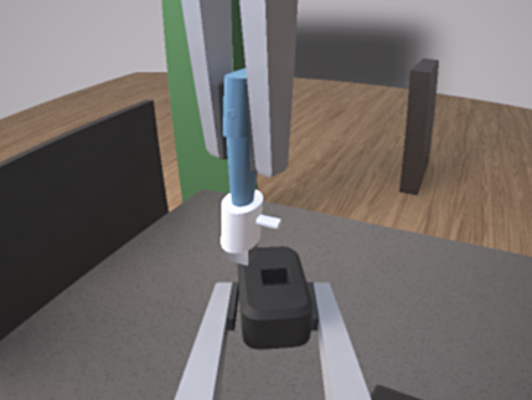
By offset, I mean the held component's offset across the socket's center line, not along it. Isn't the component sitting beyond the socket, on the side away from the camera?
No

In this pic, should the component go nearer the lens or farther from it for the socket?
Farther

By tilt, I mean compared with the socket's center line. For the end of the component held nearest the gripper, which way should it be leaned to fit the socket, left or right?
left

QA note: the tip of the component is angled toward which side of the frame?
Left

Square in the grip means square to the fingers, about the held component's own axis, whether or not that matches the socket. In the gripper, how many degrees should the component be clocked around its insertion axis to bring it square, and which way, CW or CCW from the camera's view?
26° CW

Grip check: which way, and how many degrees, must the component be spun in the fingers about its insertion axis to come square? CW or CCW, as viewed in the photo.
CW 26°

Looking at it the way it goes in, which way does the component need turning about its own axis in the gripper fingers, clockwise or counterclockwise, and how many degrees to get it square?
26° clockwise

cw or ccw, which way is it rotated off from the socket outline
cw

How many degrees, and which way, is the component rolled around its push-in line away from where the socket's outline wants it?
26° clockwise.

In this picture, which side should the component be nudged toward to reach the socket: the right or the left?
It should be nudged toward the right.
